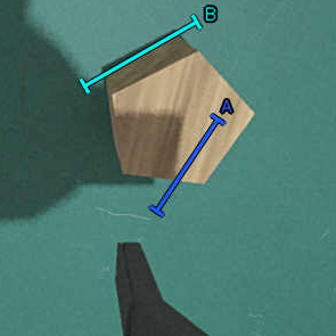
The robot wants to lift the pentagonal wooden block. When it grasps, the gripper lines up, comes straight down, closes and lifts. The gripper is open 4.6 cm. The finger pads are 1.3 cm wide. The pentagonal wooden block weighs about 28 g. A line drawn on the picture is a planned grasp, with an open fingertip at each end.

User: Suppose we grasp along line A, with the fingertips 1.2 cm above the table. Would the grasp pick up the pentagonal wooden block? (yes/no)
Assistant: no
